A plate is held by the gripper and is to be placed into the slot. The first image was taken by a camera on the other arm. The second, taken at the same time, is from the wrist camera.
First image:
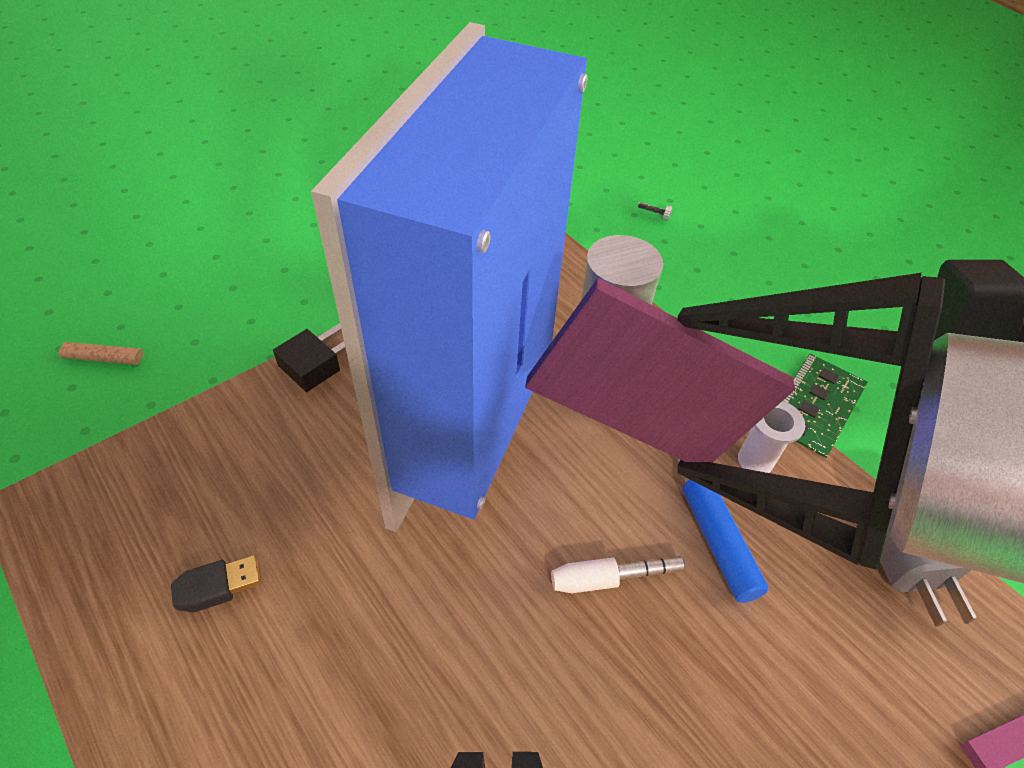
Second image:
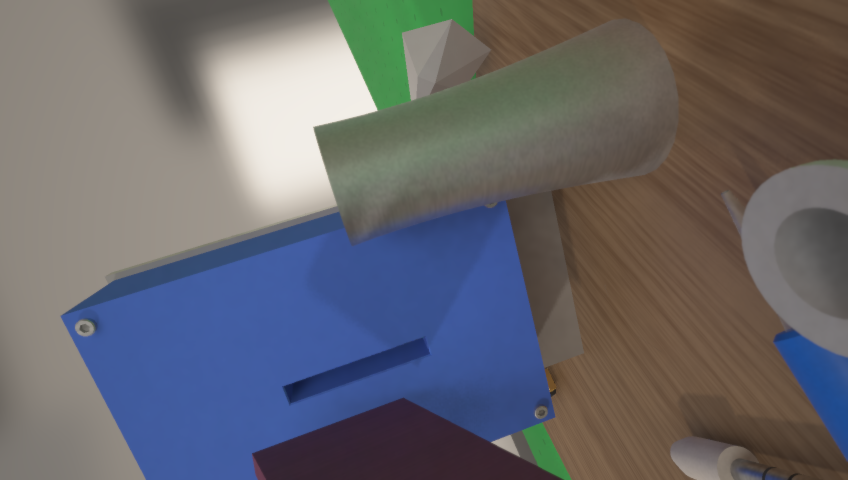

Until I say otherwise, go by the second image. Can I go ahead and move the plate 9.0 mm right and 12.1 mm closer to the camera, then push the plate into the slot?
Not yet. Swing the plate's back end 20° left and 14° farther from the camera, pivoting on its tip. Turn it 11° counterclockwise, as seen from its back end. Then make that move, and slide it straight in.
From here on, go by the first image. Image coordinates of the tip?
(559, 335)
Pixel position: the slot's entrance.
(522, 327)
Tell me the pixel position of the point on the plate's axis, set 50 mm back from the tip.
(682, 395)
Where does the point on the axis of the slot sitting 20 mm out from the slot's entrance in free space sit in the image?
(574, 343)
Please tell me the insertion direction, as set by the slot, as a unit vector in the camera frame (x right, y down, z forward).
[-0.94, -0.29, 0.19]
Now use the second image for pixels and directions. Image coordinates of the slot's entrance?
(358, 370)
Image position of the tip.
(335, 432)
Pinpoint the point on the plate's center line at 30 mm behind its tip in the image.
(374, 467)
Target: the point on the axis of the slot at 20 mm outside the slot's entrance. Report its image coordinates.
(362, 401)
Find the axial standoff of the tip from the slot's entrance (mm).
16.0 mm
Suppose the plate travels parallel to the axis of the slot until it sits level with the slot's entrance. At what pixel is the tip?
(334, 404)
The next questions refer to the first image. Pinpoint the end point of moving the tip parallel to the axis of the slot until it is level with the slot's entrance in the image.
(515, 322)
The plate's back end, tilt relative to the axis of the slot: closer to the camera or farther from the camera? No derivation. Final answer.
Farther
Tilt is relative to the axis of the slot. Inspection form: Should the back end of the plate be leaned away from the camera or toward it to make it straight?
The back end should be leaned 22° toward the camera.
